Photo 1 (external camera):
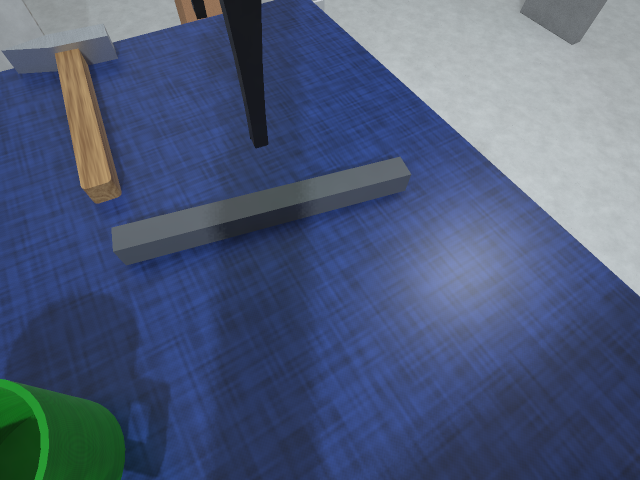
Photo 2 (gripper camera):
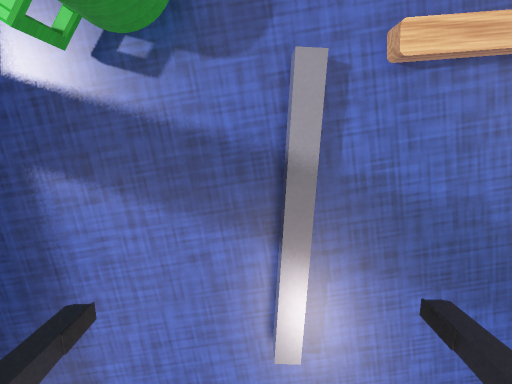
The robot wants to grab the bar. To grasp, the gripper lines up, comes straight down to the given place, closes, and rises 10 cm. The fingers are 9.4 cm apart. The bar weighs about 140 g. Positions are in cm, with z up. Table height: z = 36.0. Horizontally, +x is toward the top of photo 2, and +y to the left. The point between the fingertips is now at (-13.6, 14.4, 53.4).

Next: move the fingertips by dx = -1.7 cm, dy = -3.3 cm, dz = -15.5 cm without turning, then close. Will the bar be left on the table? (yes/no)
no
